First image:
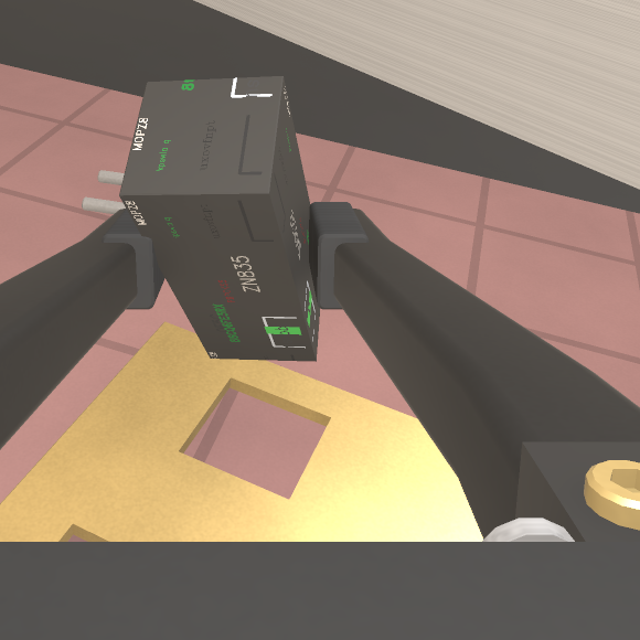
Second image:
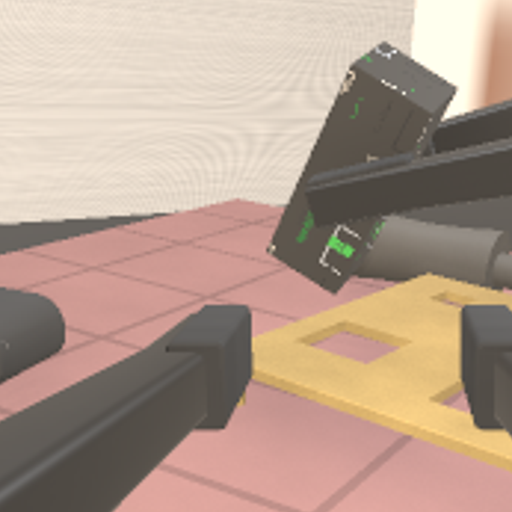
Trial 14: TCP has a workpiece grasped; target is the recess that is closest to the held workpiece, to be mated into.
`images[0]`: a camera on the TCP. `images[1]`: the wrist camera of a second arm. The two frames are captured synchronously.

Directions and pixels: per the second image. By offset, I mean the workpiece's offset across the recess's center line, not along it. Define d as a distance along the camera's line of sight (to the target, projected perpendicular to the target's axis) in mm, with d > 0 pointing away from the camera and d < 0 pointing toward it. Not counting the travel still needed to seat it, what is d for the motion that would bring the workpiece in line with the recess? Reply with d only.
-2
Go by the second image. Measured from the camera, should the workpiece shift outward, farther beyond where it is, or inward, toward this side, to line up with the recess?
Inward
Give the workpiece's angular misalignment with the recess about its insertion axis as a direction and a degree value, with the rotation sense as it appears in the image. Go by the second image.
anticlockwise 17 deg
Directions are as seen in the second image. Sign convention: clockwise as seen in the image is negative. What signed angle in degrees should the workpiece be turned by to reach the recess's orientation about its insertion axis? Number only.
-17
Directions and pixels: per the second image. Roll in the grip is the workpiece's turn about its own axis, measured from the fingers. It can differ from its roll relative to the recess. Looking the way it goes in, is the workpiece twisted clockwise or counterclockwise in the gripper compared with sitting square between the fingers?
It's twisted clockwise in the gripper.
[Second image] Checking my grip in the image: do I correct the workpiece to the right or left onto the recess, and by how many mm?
Right, 13 mm
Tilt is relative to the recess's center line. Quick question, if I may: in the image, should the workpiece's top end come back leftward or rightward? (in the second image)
It should come back 20° leftward.
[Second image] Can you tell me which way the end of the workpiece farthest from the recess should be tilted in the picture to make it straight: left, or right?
Left
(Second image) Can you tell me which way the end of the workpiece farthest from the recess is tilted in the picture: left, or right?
Right
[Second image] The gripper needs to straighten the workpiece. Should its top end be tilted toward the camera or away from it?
away
